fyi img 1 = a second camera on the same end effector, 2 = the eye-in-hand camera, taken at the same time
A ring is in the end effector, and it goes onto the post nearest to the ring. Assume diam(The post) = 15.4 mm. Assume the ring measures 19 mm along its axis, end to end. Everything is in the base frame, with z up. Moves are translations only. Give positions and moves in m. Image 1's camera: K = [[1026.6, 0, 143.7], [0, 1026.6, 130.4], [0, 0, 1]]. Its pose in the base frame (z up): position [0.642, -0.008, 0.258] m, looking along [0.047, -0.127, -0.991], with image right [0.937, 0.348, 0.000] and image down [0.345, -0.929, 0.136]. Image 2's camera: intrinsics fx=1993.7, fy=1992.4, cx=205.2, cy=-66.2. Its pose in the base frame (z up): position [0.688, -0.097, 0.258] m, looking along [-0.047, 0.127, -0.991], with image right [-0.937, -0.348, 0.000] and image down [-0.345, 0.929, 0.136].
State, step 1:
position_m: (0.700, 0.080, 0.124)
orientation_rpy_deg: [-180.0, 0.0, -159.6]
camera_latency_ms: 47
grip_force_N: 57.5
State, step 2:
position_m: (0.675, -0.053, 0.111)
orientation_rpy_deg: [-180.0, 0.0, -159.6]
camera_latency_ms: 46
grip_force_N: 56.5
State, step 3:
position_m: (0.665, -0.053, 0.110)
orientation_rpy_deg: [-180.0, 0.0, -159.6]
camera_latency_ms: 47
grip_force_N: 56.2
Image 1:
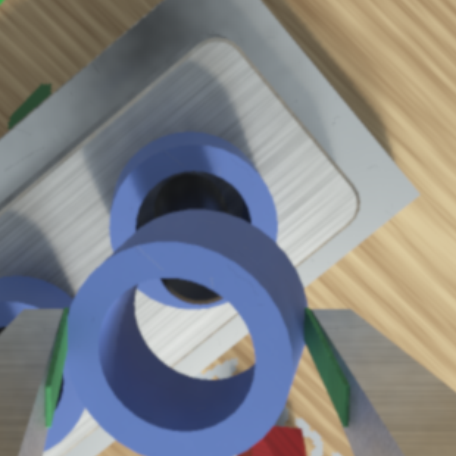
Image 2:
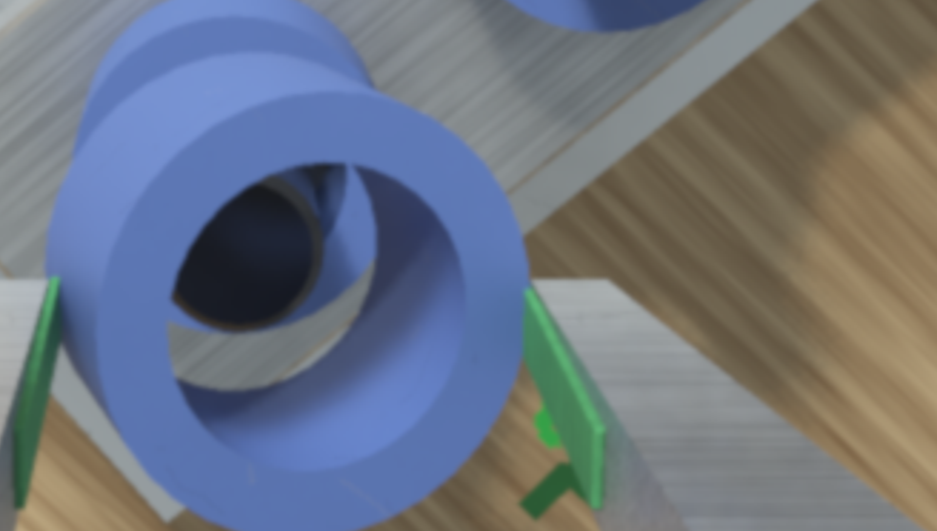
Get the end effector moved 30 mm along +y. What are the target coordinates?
(0.665, -0.023, 0.110)
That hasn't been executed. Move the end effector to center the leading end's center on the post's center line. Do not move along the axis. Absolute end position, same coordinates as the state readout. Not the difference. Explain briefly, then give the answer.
Now at (0.665, -0.053, 0.110)
Move by (-0.001, 0.004, 0.000)
x: 0.665 - 0.001 = 0.664
y: -0.053 + 0.004 = -0.049
z: 0.110 + 0.000 = 0.110
Answer: (0.664, -0.049, 0.110)
